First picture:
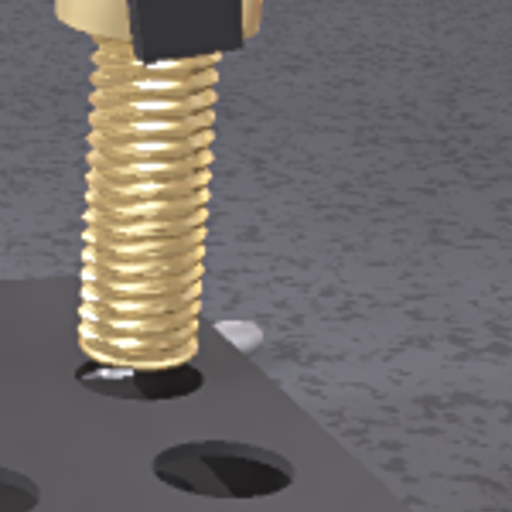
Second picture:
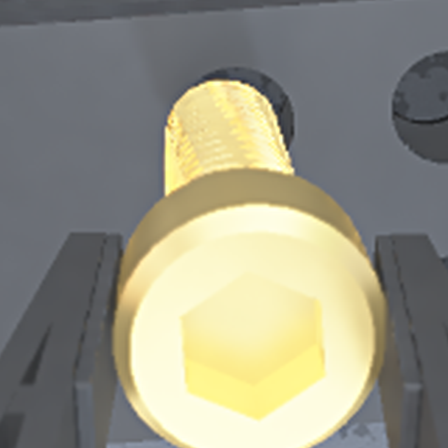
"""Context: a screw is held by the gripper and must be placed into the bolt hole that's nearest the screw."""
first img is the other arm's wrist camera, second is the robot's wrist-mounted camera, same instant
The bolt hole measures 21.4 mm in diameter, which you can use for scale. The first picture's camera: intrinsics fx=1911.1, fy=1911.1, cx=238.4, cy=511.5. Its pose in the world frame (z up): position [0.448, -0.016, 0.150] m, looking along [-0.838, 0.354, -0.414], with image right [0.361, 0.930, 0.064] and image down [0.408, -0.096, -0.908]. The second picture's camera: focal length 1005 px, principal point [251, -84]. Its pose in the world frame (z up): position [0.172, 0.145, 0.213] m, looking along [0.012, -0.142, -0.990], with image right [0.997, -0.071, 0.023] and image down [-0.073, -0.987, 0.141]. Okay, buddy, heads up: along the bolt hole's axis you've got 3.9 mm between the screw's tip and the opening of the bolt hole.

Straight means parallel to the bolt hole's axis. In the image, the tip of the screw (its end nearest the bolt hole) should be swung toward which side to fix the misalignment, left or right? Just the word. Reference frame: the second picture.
right
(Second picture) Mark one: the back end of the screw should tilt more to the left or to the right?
left
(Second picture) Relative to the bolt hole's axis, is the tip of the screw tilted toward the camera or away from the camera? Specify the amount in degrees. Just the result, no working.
0 deg
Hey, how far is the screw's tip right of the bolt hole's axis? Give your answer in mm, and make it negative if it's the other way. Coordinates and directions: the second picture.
-3
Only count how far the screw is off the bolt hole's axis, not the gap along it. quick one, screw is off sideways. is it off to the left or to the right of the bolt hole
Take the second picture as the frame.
to the left
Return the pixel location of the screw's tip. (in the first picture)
[137, 349]
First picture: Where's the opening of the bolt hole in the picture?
[140, 376]
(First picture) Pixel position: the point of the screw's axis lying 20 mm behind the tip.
[144, 234]
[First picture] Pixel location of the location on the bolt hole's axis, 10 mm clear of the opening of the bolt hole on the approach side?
[142, 319]
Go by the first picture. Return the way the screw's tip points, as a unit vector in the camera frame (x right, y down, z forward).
[-0.08, 0.88, 0.47]
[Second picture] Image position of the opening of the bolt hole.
[235, 124]
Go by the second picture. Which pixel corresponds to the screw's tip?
[221, 131]
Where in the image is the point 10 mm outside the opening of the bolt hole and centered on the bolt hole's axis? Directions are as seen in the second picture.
[236, 144]
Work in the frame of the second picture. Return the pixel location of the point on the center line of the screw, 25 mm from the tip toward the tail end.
[229, 189]
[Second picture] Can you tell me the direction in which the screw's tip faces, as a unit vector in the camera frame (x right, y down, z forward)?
[-0.08, -0.14, 0.99]
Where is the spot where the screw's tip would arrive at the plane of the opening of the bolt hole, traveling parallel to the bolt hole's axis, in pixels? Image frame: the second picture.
[221, 123]
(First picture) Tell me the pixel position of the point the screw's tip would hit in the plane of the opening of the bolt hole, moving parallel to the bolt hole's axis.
[136, 371]
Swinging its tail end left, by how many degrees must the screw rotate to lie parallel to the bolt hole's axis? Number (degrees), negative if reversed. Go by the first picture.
1
